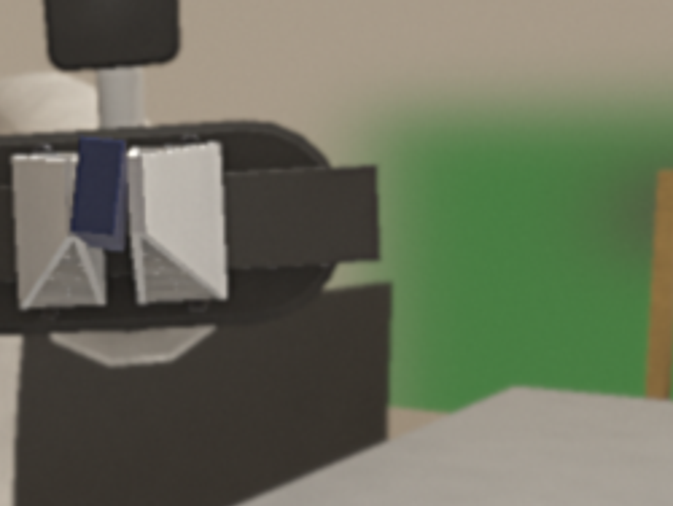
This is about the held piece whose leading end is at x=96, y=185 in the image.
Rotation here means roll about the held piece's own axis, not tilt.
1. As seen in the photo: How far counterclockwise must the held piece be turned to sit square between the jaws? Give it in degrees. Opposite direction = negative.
9
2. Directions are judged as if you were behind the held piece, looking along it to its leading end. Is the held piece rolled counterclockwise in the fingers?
Yes
